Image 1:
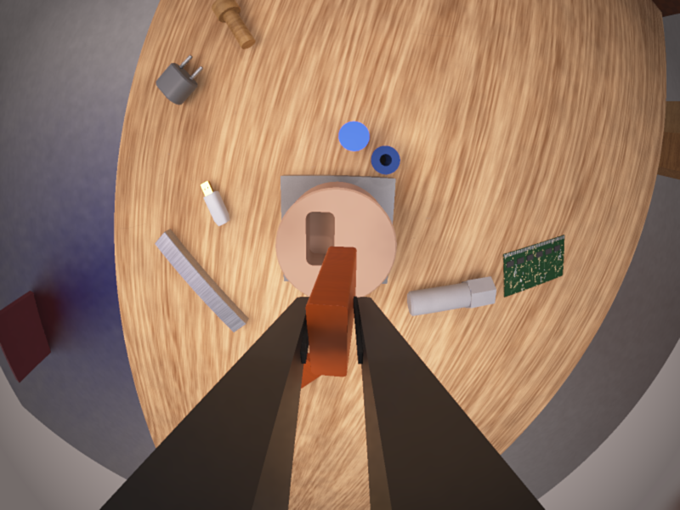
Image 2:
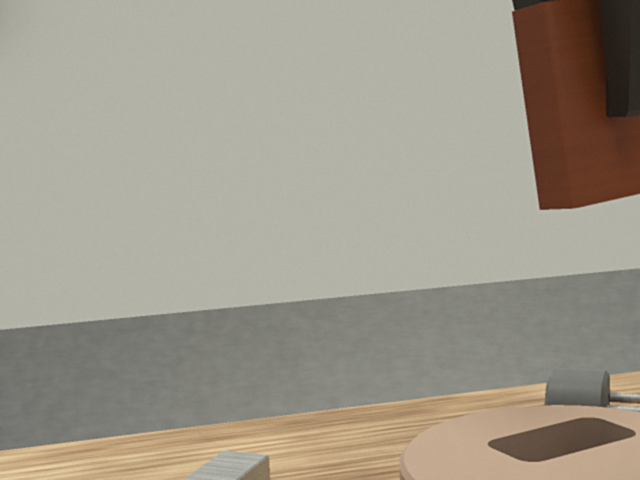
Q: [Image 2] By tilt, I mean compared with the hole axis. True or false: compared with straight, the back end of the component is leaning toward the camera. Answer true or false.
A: false
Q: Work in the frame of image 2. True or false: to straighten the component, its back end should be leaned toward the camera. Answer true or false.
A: true
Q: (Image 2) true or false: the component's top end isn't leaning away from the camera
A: false
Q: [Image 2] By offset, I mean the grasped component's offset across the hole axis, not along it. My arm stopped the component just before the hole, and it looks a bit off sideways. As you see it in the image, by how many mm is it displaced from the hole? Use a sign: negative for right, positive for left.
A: -10.6 mm
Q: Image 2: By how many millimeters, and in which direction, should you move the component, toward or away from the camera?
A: 10.5 mm away from the camera
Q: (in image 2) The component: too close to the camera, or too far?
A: Too close
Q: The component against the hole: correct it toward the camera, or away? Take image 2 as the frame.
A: away
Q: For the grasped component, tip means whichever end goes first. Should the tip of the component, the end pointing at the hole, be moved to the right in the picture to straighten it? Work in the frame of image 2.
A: No
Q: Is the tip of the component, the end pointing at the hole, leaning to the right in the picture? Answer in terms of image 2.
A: Yes
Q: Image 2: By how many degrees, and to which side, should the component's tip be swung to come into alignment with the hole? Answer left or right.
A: 7.4 degrees, left
